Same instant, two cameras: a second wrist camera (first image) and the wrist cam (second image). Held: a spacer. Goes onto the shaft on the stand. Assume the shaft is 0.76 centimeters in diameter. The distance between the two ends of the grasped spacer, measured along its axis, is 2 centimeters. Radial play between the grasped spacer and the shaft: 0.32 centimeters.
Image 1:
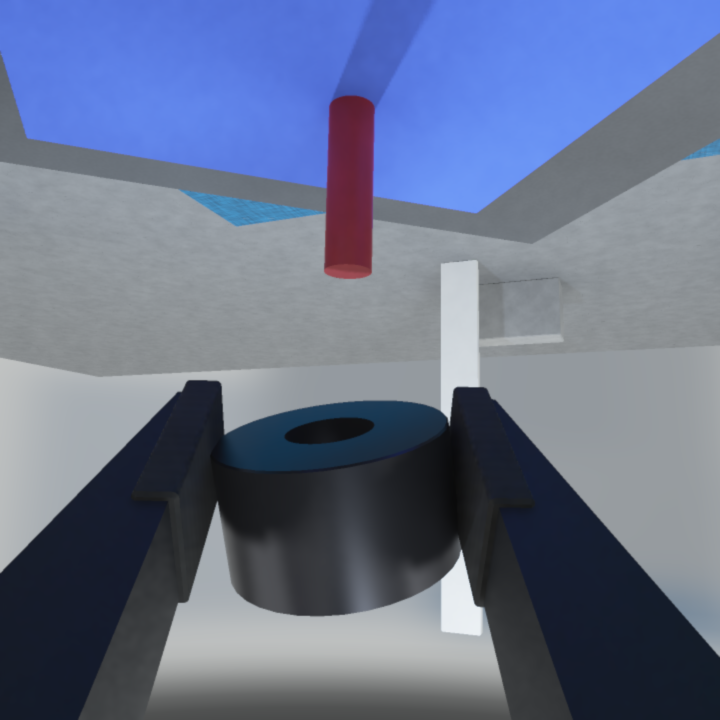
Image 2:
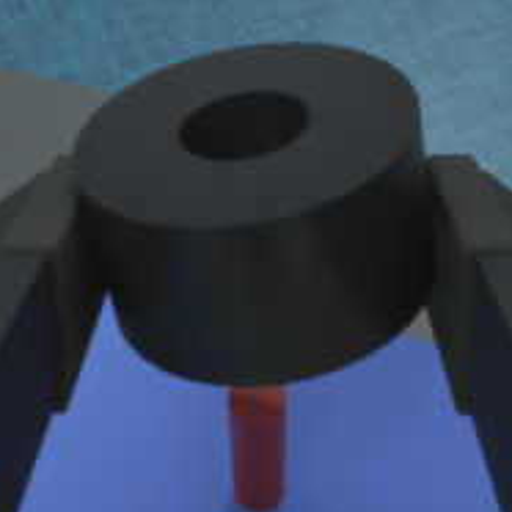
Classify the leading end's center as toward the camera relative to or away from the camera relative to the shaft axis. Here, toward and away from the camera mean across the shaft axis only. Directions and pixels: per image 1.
Away

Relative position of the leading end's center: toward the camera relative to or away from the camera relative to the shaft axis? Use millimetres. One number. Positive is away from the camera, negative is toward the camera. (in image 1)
1.8

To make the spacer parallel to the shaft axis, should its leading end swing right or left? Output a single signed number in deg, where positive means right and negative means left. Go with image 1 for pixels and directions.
9

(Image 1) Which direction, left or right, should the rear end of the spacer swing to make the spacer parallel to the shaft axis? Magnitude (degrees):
Left, 9 degrees

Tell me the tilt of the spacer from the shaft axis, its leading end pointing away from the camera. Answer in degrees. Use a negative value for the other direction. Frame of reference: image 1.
-19

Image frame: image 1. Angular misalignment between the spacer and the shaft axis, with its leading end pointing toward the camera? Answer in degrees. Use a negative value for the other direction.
19

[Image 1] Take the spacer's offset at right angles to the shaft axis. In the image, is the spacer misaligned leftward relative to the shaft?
Yes
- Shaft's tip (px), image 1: [347, 271]
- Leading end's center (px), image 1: [329, 430]
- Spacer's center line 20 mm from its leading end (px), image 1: [345, 550]
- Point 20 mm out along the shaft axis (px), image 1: [344, 397]
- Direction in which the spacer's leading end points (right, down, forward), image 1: [-0.12, -0.98, -0.16]
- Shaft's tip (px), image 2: [256, 395]
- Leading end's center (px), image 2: [273, 276]
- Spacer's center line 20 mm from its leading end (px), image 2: [244, 126]
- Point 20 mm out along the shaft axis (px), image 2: [254, 313]
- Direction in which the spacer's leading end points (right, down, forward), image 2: [0.16, 0.84, 0.51]
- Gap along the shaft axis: 24.9 mm
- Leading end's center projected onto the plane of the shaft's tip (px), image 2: [274, 383]
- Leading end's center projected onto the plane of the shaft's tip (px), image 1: [333, 274]
